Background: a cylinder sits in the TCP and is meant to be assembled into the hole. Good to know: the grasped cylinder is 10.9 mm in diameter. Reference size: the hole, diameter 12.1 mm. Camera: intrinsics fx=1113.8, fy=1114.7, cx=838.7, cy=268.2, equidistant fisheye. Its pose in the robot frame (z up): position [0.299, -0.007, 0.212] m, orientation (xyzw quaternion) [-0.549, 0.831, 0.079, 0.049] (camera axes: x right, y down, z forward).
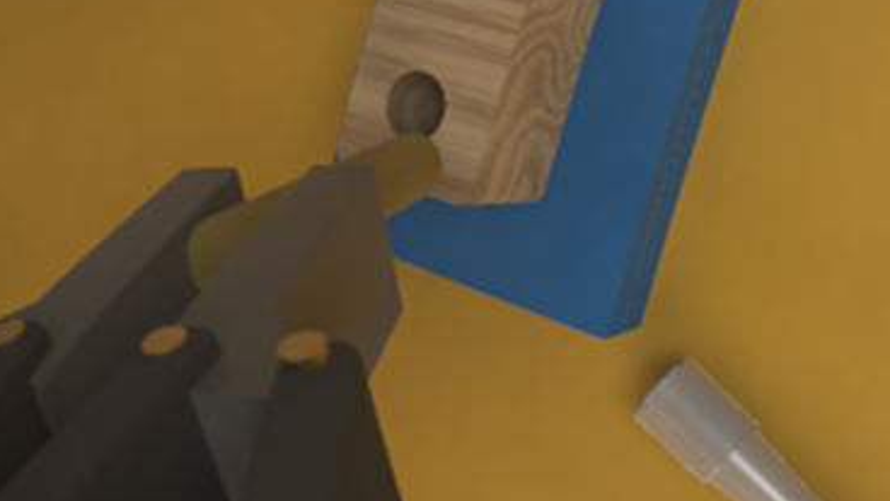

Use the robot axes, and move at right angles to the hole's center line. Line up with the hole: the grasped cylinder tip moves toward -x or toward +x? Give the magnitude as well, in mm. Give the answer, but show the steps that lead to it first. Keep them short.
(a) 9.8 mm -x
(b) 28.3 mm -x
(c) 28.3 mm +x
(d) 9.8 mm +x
Move toward the bottom of the picture ≈ -9.8 mm, along [-0.88, 0.47, 0.00]
Move away from the viewer ≈ 2.5 mm, along [0.47, 0.88, 0.00]
x: -9.8 × -0.88 + 2.5 × 0.47 = 9.8 mm
=> d
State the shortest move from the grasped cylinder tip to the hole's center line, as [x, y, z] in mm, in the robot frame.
[9.9, -2.4, 0.0]
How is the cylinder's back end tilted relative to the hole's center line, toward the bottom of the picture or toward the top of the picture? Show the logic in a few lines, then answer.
Tip at x=412, y=165
50 mm back along its center line: x=263, y=241
If it were straight, that would be at x=214, y=163
The difference has a component of 73.6 px toward the bottom of the picture
At about 7.98 px/mm, that's 73.6 / 7.98 = 9.2 mm
Its back end leans asin(9.2 / 50) = 11° that way, so its tip points toward the top of the picture
=> down
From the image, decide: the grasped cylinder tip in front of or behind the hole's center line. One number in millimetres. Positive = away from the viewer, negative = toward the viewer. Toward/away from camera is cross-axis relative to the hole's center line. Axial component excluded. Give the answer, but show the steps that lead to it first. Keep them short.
Tip at x=412, y=165, hole at x=415, y=106
Gap along the axis ≈ 3.7 mm
Pushed straight in, it lands at x=423, y=165
Its miss has a component of 12.5 px toward the viewer
Scale that way ≈ 4.96 px/mm
Offset = 12.5 / 4.96 = 2.5 mm
=> -2.5
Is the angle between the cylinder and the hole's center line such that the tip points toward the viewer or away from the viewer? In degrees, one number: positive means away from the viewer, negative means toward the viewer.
9
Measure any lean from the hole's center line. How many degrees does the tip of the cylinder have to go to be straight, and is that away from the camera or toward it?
9°, toward the camera
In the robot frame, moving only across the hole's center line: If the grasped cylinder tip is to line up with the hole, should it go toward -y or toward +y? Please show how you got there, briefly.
Move toward the bottom of the picture ≈ -9.8 mm, along [-0.88, 0.47, 0.00]
Move away from the viewer ≈ 2.5 mm, along [0.47, 0.88, 0.00]
y: -9.8 × 0.47 + 2.5 × 0.88 = -2.4 mm
=> -y
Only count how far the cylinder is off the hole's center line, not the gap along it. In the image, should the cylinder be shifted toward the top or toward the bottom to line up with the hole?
Toward the top
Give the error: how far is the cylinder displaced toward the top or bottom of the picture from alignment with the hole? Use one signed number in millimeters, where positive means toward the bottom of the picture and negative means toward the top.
+9.8 mm
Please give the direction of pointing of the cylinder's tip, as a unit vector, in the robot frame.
[0.24, 0.05, -0.97]
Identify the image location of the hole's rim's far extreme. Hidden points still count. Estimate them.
x=386, y=104
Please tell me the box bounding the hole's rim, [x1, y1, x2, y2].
[386, 70, 445, 141]
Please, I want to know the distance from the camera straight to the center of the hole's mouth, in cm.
19.3 cm
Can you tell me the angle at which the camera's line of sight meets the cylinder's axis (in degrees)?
25°
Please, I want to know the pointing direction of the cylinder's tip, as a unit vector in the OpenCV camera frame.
[0.03, -0.27, 0.96]
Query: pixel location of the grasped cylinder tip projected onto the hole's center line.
x=404, y=105
